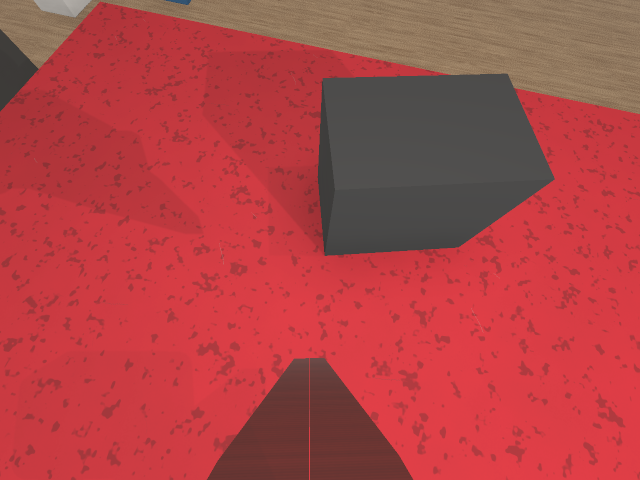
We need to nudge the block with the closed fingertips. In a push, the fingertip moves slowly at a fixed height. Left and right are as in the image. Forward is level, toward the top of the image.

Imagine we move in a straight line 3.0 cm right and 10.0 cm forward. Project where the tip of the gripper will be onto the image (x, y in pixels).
(372, 145)

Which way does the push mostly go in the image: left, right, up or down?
up

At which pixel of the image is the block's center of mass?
(402, 178)

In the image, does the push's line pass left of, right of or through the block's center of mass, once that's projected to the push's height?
Left of it

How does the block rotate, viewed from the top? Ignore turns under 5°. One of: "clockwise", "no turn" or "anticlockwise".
clockwise

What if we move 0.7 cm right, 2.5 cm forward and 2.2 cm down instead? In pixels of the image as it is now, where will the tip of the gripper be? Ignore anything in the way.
(325, 304)

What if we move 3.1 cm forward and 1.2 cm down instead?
(310, 286)
